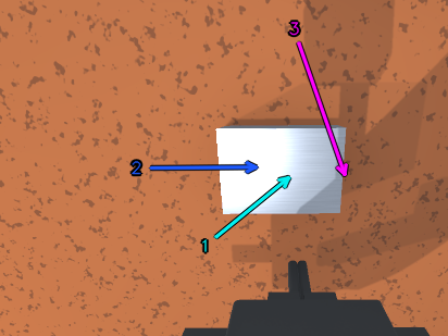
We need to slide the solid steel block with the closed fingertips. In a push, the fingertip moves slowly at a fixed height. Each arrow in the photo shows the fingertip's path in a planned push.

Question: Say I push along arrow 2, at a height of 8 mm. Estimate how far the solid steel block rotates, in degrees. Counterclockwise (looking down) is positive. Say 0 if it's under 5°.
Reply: 0
